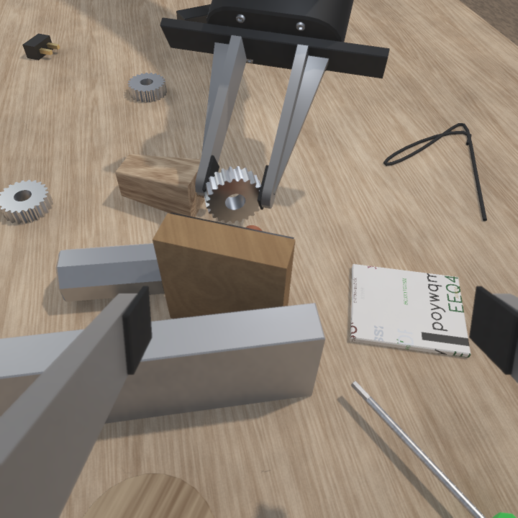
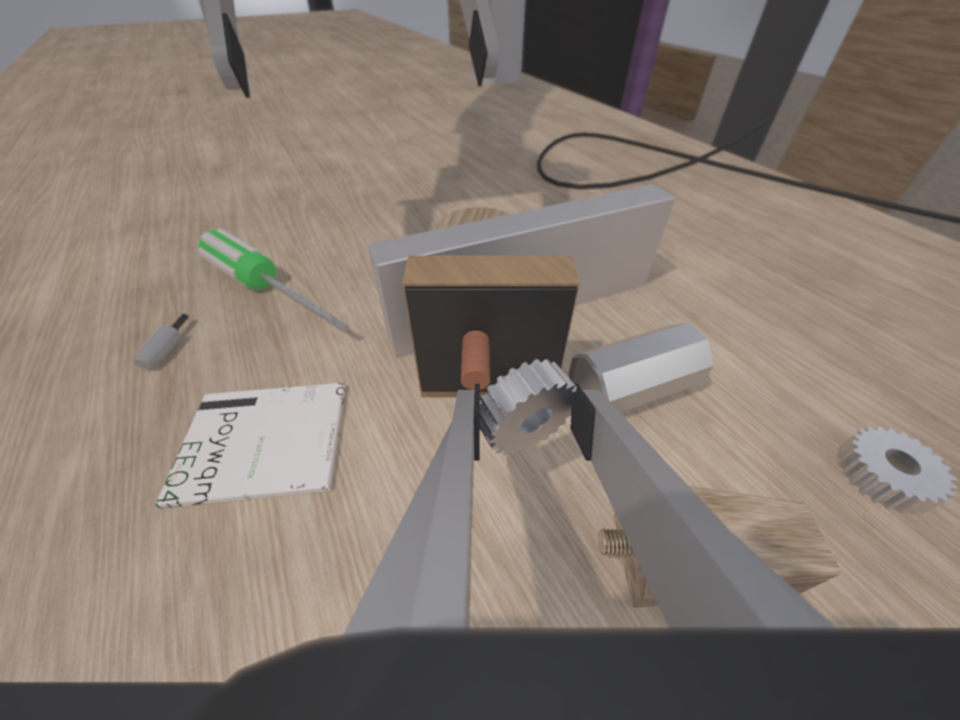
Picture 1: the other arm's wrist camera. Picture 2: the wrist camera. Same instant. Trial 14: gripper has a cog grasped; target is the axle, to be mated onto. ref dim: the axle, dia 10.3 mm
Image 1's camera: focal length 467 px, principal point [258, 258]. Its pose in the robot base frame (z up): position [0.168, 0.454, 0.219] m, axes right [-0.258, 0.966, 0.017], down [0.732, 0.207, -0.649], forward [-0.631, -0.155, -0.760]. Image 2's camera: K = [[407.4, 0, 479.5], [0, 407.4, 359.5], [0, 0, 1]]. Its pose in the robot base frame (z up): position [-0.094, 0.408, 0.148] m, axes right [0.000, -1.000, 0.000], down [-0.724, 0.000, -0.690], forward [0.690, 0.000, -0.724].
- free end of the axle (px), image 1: [253, 232]
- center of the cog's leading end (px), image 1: [235, 201]
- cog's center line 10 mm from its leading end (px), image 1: [232, 190]
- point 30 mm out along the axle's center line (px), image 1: [267, 195]
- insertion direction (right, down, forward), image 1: [-0.26, 0.73, -0.63]
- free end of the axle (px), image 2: [475, 380]
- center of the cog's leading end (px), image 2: [518, 396]
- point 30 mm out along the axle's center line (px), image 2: [474, 455]
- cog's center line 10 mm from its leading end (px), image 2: [535, 420]
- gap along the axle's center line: 13 mm
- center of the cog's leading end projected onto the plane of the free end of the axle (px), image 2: [516, 367]
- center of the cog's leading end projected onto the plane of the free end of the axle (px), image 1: [228, 217]
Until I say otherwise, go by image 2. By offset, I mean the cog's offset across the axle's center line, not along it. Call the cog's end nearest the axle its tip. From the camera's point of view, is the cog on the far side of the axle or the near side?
The near side
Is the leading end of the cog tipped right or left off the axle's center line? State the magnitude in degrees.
27 degrees left
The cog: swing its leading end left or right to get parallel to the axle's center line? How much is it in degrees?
27 degrees right
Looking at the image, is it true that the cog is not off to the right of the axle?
No
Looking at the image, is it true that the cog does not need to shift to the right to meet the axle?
Yes
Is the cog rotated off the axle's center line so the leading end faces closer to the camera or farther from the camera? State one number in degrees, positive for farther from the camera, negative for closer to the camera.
-2
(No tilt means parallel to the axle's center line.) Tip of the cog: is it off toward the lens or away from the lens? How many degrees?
Toward the lens, 2°
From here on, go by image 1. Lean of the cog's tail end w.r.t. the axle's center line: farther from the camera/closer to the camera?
farther
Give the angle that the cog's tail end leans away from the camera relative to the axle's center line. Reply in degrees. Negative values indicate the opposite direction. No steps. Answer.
9
